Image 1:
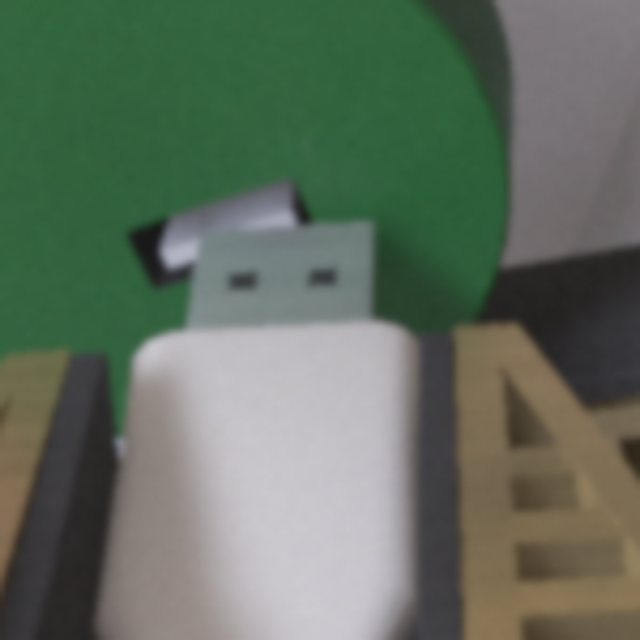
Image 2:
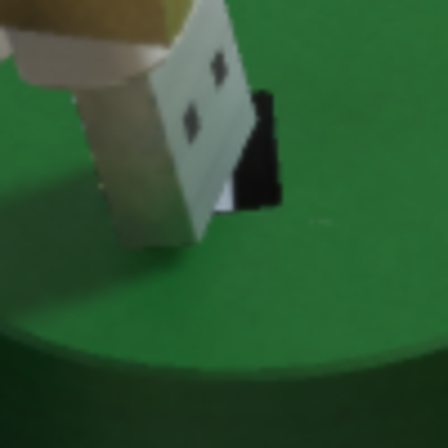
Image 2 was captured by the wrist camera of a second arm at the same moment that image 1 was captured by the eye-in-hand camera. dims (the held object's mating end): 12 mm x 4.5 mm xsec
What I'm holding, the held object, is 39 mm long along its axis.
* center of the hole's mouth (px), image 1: [222, 234]
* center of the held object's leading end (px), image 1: [289, 249]
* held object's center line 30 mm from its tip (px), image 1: [266, 589]
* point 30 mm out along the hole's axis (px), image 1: [156, 511]
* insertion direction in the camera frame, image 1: [-0.01, -0.39, 0.92]
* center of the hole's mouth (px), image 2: [231, 150]
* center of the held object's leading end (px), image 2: [191, 184]
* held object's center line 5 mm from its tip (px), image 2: [169, 108]
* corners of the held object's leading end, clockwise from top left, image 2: [185, 125], [259, 120], [199, 248], [119, 252]
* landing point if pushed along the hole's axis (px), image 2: [192, 194]
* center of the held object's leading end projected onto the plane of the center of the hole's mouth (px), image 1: [290, 244]
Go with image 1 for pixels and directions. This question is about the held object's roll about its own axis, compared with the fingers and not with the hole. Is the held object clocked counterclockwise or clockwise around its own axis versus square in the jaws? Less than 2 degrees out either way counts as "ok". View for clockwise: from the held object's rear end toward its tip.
ok
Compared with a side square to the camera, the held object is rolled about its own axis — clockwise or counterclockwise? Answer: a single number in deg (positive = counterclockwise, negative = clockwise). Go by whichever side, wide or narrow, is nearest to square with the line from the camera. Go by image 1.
7.6
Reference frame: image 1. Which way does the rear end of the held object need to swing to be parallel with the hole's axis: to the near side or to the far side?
near side
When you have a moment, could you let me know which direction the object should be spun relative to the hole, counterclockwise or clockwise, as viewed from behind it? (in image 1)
Counterclockwise
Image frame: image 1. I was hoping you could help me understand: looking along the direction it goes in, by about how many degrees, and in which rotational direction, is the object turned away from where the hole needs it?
18.3° clockwise
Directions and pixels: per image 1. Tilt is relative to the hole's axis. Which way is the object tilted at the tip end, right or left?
Left
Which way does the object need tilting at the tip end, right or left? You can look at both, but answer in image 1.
Right
